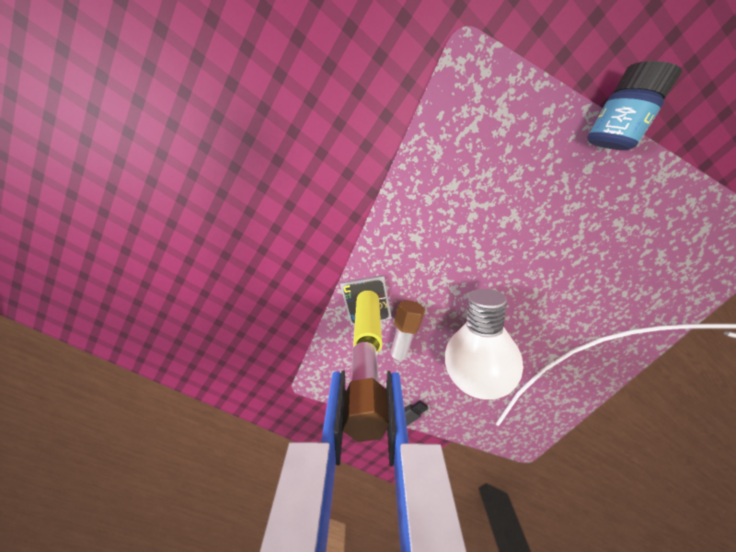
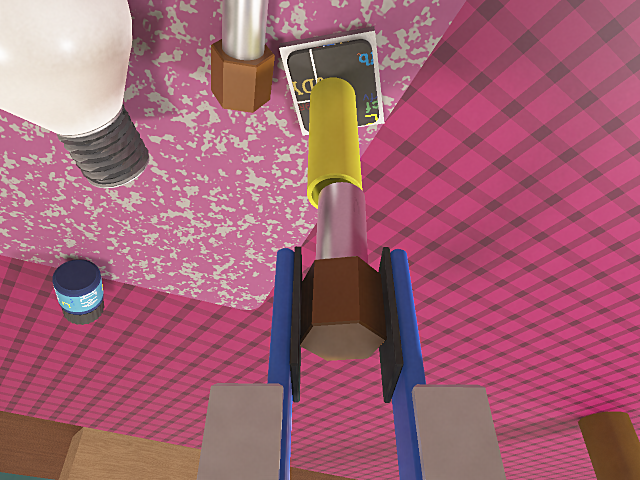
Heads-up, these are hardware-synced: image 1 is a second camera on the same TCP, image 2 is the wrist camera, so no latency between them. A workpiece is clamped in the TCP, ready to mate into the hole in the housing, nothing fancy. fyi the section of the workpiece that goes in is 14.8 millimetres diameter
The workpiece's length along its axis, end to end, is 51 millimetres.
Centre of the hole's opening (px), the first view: (367, 345)
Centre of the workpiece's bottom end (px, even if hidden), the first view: (364, 350)
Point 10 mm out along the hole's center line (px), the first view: (367, 356)
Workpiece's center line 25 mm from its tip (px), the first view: (365, 382)
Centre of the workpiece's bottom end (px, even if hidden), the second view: (341, 196)
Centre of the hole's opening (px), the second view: (334, 194)
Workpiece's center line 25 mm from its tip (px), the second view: (341, 259)
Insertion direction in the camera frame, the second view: [0.00, -0.77, 0.64]
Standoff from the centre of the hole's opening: 3 mm
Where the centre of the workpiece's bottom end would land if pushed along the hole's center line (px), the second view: (341, 190)
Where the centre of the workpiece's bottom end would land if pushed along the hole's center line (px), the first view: (364, 347)

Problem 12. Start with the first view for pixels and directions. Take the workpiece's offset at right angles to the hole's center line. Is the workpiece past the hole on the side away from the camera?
Yes

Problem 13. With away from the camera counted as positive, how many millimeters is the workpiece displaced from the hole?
2 mm

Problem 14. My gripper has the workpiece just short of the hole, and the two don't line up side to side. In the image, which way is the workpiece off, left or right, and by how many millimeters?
Left, 2 mm

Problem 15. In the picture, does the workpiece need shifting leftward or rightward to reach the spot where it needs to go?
It needs shifting rightward.

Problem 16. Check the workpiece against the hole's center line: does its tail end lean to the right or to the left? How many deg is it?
1.4 deg right
